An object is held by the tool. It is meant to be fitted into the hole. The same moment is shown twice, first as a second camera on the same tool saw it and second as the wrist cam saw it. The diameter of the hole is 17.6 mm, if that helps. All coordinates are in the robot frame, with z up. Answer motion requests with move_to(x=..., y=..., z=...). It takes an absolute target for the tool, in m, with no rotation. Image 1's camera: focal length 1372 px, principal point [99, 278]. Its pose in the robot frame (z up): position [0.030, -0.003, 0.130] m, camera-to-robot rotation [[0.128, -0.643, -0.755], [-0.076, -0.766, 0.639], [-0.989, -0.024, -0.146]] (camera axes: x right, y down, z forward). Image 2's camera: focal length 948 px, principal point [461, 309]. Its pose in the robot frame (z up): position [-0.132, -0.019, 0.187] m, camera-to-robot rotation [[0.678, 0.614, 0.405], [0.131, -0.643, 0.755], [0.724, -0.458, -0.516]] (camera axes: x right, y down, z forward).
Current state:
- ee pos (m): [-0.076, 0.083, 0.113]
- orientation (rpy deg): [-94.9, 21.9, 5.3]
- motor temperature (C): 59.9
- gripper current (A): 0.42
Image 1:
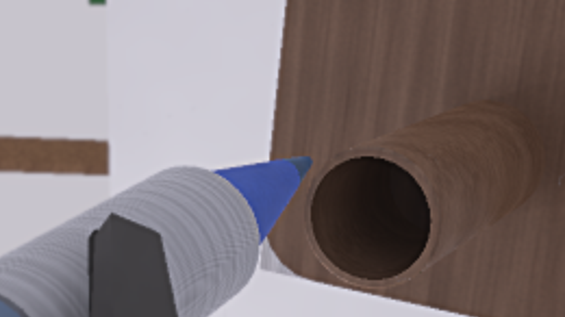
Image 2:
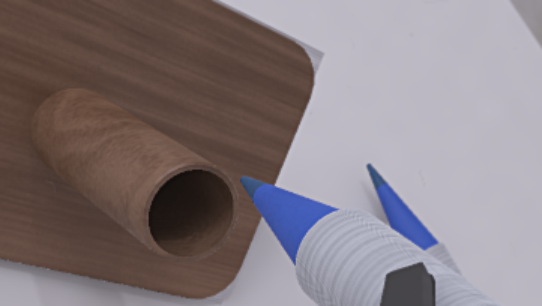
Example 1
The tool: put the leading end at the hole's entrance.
move_to(x=-0.079, y=0.075, z=0.105)

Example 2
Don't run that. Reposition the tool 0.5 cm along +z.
move_to(x=-0.076, y=0.083, z=0.118)
